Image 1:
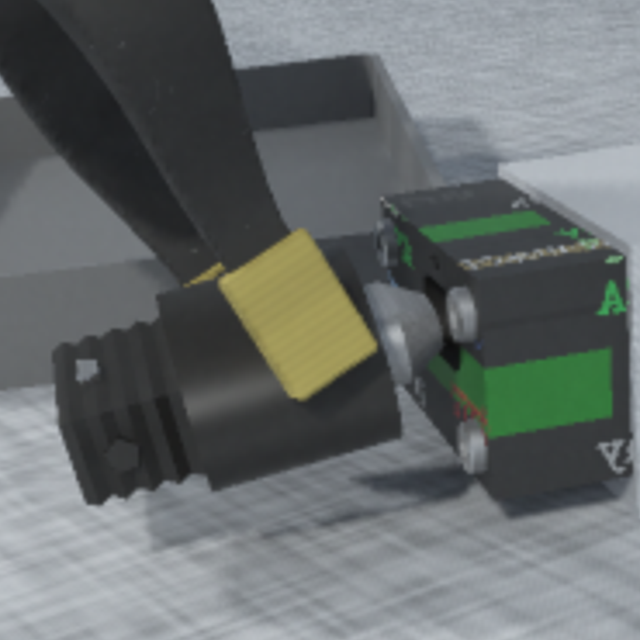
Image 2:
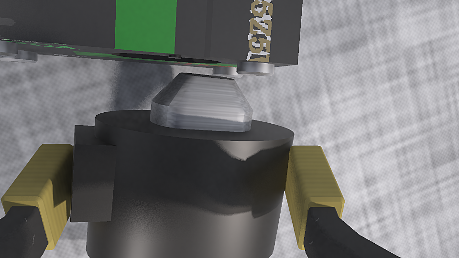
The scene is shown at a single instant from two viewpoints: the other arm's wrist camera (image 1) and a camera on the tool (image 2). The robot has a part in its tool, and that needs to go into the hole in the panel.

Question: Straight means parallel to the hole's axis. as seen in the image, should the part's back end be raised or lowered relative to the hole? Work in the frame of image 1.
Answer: it should be raised.

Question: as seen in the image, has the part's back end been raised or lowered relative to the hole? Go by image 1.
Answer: it's been lowered.

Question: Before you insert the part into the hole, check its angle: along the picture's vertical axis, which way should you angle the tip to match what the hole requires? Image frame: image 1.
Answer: Down

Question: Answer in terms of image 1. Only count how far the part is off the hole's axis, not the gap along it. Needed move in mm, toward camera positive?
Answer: -7.3 mm

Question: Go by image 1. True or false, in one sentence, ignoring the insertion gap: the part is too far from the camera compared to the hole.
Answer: False, it is not too far from the camera.

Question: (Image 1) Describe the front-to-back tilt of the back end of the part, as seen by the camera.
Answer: Leaning away from the camera
